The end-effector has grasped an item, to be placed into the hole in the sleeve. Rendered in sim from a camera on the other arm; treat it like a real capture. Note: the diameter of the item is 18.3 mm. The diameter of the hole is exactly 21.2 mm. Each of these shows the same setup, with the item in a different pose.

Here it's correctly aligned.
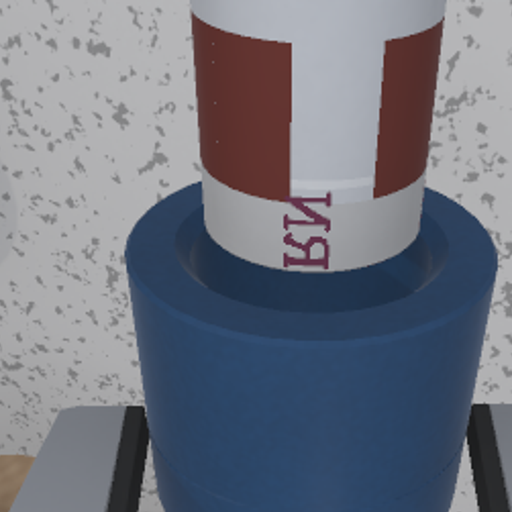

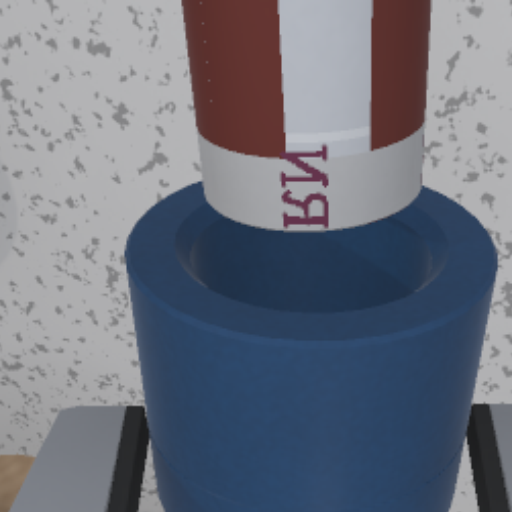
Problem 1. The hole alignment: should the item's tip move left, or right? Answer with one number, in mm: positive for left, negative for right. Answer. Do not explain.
0.0

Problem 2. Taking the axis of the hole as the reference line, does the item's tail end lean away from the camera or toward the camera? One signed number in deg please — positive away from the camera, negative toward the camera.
2

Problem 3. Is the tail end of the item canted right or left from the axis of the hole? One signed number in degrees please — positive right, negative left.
-3

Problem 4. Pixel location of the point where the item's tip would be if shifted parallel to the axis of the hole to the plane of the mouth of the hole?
[311, 233]

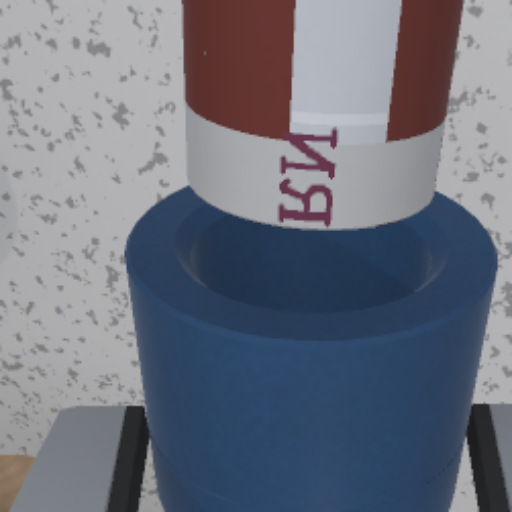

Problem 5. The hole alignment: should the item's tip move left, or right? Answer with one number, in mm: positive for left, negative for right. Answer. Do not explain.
-0.2

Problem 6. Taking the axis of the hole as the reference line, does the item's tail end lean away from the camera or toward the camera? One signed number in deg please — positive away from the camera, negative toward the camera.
4

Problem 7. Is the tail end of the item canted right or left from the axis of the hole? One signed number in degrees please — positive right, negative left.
2

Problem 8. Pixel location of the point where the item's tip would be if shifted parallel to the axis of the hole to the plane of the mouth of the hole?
[308, 280]

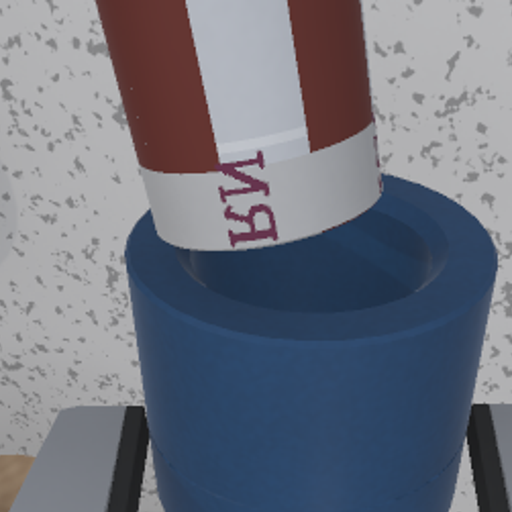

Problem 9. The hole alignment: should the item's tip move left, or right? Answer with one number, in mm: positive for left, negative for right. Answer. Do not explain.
-3.6

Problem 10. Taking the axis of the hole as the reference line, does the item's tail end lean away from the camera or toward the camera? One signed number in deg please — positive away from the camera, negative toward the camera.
8

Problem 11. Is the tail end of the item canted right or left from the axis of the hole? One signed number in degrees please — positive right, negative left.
-10

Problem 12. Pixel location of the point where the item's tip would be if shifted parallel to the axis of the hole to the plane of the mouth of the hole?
[269, 260]

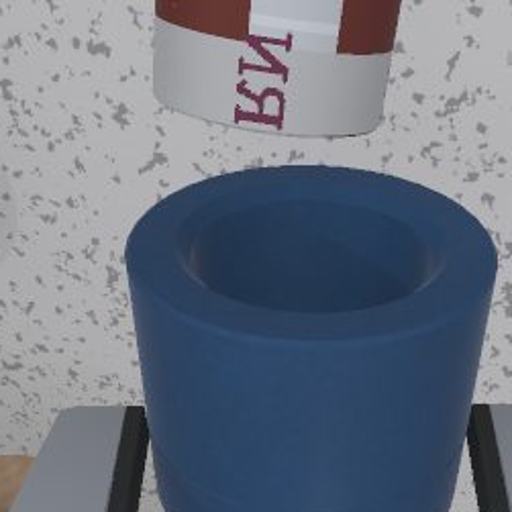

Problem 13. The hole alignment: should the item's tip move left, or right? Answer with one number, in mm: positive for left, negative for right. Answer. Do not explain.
-3.8

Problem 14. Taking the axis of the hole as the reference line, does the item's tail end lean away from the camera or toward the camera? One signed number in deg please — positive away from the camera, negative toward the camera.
9

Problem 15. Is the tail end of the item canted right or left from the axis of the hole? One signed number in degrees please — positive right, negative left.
7

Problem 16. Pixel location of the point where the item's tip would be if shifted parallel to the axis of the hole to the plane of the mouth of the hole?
[268, 227]

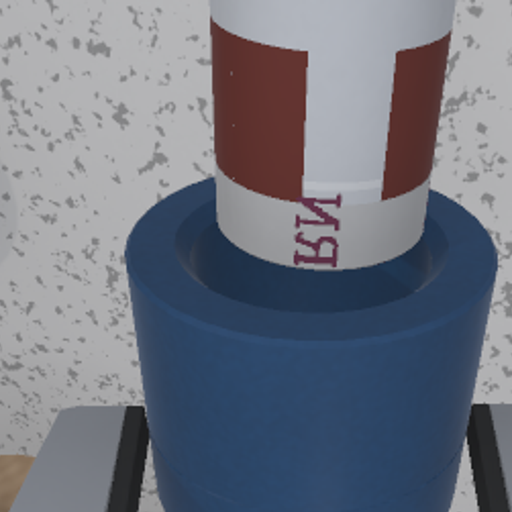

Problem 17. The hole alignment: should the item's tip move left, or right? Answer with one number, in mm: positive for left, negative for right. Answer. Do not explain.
0.7

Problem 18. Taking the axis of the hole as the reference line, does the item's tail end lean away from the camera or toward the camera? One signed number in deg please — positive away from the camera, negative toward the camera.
0

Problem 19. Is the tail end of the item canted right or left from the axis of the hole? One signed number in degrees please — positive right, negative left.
1

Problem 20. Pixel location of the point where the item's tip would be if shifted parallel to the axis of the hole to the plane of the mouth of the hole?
[320, 224]
